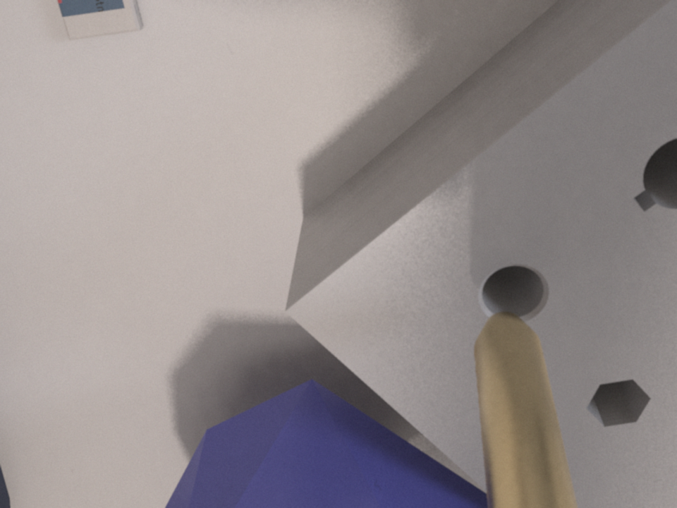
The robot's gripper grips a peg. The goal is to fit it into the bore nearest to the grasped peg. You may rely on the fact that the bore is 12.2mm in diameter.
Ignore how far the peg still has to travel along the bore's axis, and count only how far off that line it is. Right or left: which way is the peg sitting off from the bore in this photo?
left
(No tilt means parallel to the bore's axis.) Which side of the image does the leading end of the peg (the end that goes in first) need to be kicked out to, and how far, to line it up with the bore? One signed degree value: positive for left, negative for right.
3°
